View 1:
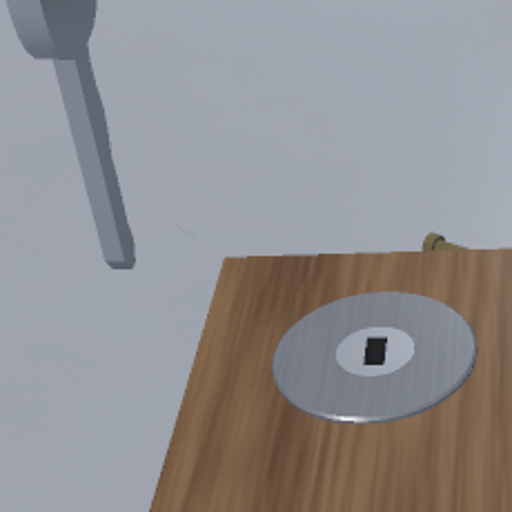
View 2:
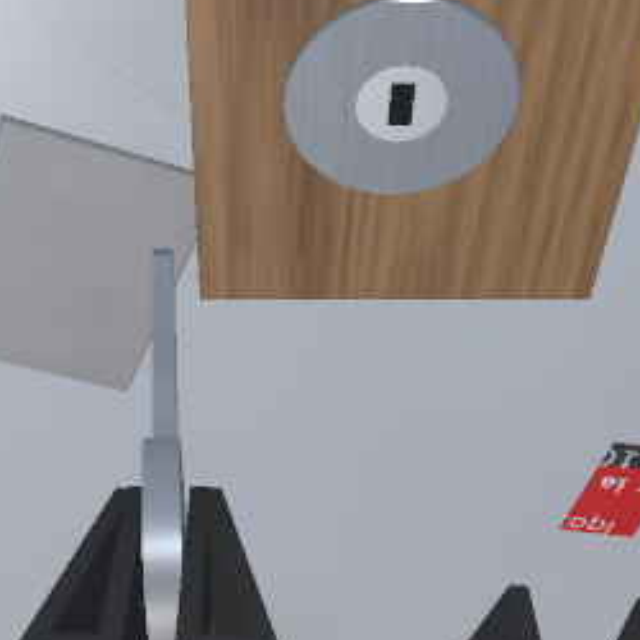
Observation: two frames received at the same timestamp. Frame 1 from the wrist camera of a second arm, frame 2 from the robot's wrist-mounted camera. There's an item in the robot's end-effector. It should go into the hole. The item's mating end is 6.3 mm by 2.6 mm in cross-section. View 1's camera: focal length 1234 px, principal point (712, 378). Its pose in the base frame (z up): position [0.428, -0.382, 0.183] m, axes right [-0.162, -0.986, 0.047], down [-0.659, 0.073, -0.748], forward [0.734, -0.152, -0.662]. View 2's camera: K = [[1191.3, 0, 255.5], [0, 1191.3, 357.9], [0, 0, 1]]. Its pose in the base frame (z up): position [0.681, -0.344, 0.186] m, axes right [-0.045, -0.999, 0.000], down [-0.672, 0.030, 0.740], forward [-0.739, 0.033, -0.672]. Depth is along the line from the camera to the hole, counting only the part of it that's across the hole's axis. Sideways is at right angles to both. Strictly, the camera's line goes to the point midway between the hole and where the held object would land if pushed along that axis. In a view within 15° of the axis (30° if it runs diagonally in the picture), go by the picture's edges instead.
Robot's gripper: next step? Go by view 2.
Tilt the item's back end 4° left, pivoting on its tip. Move the item 31.4 mm right and 4.9 mm toward the camera. Then guide it straight in.
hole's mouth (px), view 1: (375, 351)
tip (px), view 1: (124, 265)
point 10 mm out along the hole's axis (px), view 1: (366, 301)
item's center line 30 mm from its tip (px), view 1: (76, 71)
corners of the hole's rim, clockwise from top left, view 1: (367, 337), (387, 336), (384, 364), (363, 365)
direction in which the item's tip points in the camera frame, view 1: [-0.11, 0.75, 0.65]
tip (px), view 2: (163, 253)
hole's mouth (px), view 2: (401, 104)
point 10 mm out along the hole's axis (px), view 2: (407, 150)
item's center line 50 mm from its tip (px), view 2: (167, 601)
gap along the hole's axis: 22.7 mm
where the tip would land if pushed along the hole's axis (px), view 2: (171, 141)
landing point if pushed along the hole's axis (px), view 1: (164, 385)
